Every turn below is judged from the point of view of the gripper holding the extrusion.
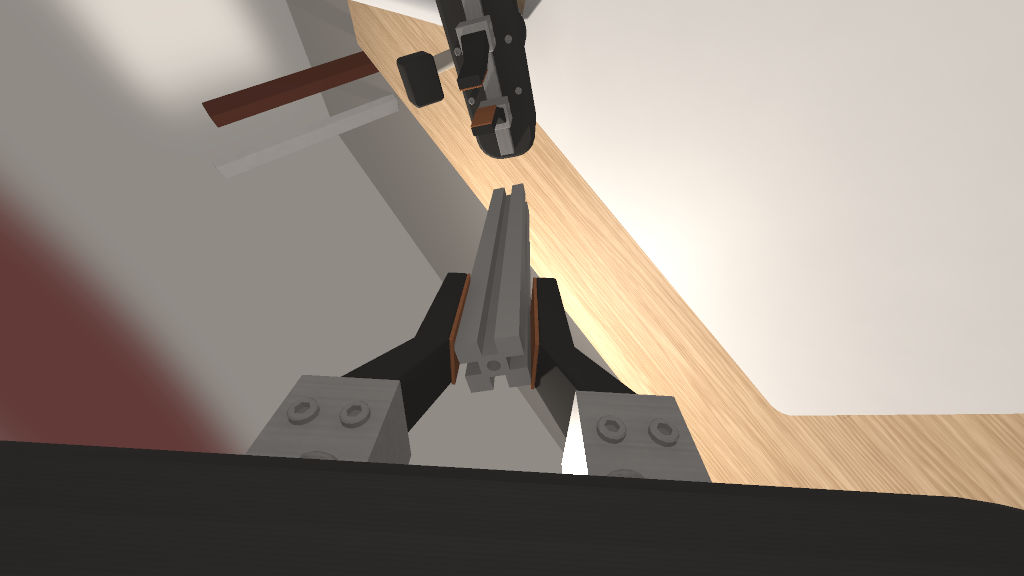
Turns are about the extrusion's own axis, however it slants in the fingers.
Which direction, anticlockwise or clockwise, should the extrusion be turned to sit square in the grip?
clockwise
